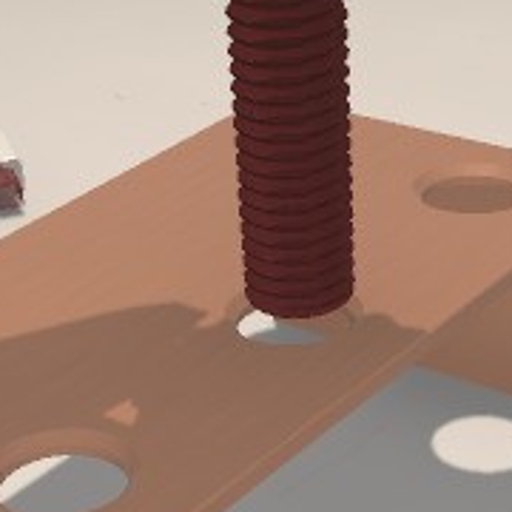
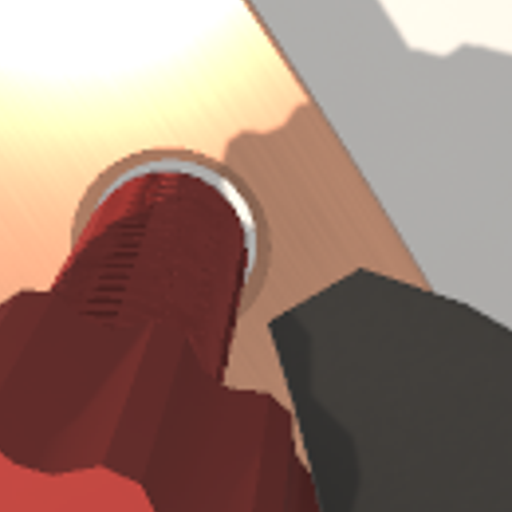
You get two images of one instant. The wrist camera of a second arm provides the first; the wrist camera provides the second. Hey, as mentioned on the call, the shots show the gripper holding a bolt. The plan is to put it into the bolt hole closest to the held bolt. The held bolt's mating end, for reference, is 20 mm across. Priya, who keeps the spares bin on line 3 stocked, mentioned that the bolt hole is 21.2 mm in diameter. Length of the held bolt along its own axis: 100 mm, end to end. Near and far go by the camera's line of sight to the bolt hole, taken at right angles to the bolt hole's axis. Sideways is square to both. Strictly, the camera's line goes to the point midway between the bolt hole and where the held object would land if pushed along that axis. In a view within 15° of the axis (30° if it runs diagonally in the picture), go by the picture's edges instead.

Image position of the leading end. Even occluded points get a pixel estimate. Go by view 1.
(300, 293)

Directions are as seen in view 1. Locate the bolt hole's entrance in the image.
(293, 310)

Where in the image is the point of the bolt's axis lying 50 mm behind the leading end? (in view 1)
(287, 20)

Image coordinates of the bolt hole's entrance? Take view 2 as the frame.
(169, 247)

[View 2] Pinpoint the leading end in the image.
(168, 246)

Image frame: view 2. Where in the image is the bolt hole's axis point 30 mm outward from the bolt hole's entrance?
(129, 328)

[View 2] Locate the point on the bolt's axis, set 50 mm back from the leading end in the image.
(99, 424)

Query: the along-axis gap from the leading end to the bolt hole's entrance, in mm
3 mm

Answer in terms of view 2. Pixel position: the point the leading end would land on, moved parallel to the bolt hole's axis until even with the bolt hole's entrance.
(172, 238)

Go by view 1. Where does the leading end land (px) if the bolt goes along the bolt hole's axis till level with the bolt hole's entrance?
(300, 310)

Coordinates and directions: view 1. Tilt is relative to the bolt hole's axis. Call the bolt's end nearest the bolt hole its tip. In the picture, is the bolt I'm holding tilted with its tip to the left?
No

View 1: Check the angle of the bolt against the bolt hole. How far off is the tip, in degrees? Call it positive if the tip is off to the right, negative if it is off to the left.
+2°

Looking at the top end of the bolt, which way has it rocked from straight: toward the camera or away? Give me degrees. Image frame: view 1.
Toward the camera, 2°

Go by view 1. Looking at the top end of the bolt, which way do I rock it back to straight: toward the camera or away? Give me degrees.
Away from the camera, 2°
